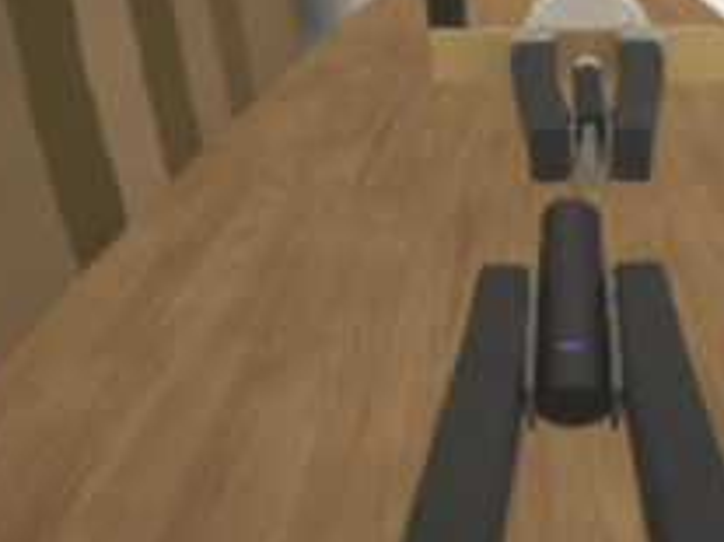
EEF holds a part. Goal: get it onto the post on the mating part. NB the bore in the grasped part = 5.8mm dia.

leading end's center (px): [570, 219]
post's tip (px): [591, 178]
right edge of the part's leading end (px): [601, 219]
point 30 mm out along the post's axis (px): [593, 232]
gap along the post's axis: 19.0 mm
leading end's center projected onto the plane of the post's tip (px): [571, 186]
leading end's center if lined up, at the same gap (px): [592, 210]
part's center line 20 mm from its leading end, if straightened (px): [569, 262]

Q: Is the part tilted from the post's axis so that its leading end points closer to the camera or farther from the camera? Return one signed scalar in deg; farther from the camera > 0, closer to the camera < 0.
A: -19.2

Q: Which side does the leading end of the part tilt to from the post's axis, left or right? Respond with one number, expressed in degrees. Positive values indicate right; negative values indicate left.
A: -1.3

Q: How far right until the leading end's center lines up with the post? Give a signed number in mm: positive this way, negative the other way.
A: +4.5

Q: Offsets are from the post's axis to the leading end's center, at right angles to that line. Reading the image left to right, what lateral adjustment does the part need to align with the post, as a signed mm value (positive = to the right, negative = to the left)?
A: +4.5 mm
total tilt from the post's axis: 19.2 deg
